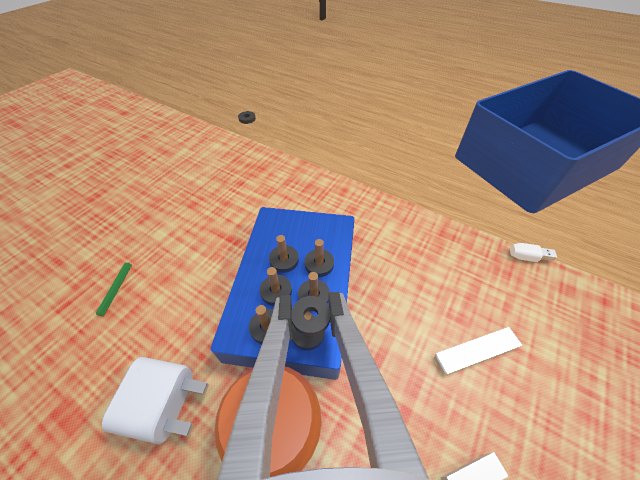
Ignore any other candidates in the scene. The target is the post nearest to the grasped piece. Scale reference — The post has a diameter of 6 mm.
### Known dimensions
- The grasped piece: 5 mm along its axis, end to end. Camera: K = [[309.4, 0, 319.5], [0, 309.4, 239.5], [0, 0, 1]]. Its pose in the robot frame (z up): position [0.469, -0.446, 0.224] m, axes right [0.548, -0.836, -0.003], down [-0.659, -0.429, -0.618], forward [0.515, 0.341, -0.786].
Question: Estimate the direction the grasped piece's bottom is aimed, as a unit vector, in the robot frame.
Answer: [0.00, 0.00, -1.00]
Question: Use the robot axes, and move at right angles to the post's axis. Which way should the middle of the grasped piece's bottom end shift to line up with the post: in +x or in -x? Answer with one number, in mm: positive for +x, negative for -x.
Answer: -0.2
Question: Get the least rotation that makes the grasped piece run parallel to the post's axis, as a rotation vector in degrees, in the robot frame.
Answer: [0, 0, 0]
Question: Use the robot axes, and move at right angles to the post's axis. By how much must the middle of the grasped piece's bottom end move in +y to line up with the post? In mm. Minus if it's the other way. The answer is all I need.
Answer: 3.3
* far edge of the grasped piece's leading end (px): [309, 300]
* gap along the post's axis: 1.3 mm
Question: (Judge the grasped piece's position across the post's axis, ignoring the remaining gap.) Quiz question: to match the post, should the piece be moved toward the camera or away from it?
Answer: Away from it
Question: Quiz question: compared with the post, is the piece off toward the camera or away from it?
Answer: Toward it
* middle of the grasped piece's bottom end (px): [311, 317]
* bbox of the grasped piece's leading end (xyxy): [291, 300, 330, 336]
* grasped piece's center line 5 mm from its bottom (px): [310, 313]
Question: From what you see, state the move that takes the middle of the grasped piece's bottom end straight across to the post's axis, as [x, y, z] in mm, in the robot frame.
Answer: [-0.2, 3.3, 0.0]
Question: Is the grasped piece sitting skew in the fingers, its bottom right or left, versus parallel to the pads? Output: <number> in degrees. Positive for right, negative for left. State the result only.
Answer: 0
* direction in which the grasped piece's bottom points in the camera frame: [0.00, 0.62, 0.79]
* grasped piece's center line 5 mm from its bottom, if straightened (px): [310, 313]
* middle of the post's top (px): [306, 315]
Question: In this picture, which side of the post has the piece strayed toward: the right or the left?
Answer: It has strayed toward the right.
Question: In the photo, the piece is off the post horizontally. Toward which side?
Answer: The right side
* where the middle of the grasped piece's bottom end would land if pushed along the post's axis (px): [311, 318]
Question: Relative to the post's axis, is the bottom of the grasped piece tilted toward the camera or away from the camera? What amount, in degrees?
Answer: 0°
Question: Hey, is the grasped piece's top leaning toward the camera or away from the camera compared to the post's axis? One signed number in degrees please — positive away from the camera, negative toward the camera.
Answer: 0
